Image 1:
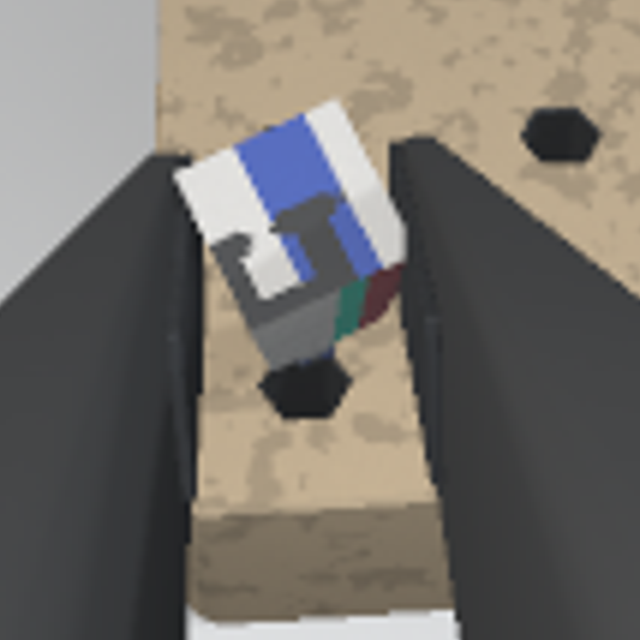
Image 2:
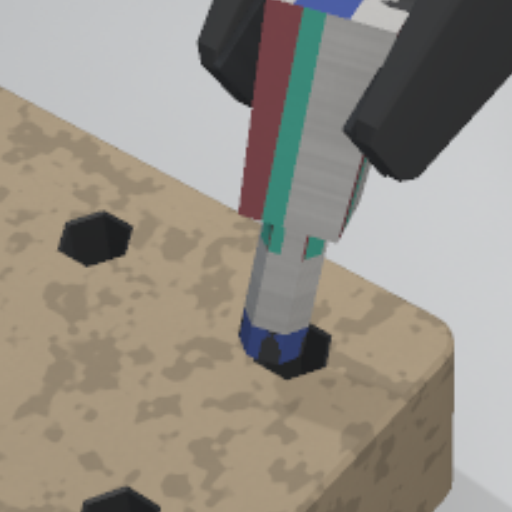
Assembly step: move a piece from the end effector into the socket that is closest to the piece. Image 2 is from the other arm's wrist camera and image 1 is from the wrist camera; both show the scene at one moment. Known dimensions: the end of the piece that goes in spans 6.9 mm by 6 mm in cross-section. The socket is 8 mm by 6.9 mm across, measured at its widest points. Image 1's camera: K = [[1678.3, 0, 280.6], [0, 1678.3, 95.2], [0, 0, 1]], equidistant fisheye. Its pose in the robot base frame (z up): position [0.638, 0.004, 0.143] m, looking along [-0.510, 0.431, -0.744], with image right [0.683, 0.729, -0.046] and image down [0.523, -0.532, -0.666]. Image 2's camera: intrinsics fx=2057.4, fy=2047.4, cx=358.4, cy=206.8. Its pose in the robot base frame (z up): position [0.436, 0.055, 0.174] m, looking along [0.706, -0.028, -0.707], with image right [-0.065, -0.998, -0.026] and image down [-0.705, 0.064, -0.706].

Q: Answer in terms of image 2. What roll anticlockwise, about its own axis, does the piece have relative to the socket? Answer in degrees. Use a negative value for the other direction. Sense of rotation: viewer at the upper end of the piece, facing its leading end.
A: +22
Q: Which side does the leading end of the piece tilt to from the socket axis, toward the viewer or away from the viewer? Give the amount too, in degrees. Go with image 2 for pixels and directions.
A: Toward, 16°
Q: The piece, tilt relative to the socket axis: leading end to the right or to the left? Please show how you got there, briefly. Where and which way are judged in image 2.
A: Leading end at [269, 347]
30 mm back along its center line: [327, 84]
If it were straight, that would be at [251, 132]
The difference has a component of 80.5 px to the right
At about 10.73 px/mm, that's 80.5 / 10.73 = 7.5 mm
Its upper end leans asin(7.5 / 30) = 14° that way, so its leading end points to the left
So: Left
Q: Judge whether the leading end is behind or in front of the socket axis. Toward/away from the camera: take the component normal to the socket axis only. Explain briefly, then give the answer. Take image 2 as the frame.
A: Image 2: leading end at [269, 347], socket at [292, 348]
Image 1: leading end at [304, 333], socket at [305, 383]
Let g be the gap along the axis, d the offset away from image 2's camera, and s the offset to the right in image 2
s ≈ -2.4 mm
In image 2 it looks 0.3 mm out along the axis: 0.66 g + 0.75 d + 0.01 s = 0.3
In image 1 it looks 4.5 mm out along the axis: 0.53 g - 0.63 d - 0.56 s = 4.5
Solving: g = 3.2 mm, d = -2.3 mm
So: In front
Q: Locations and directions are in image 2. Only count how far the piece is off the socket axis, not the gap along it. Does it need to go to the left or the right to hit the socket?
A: right
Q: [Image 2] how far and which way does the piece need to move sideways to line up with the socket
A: 2.4 mm right
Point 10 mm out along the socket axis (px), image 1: [301, 321]
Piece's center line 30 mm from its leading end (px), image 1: [297, 248]
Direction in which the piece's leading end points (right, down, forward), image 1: [0.03, 0.34, 0.94]
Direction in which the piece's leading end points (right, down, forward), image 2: [-0.20, 0.87, 0.45]
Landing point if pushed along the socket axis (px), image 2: [271, 367]
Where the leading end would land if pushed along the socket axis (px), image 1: [305, 352]
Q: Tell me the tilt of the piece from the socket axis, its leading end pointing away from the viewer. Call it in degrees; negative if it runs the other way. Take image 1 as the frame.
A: +22
